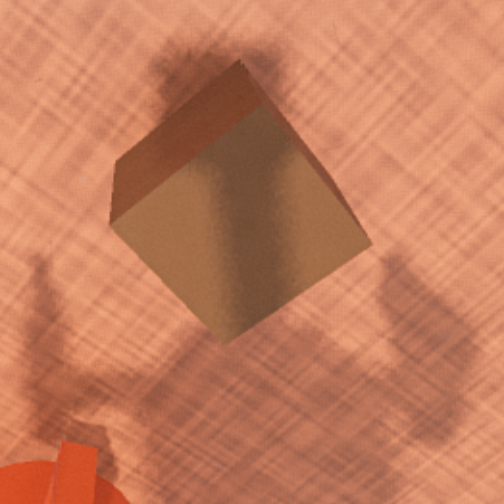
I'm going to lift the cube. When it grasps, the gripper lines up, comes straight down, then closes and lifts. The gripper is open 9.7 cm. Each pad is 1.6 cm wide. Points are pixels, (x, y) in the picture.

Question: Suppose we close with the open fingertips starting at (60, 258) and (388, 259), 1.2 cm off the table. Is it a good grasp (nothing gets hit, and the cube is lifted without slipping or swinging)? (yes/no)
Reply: no
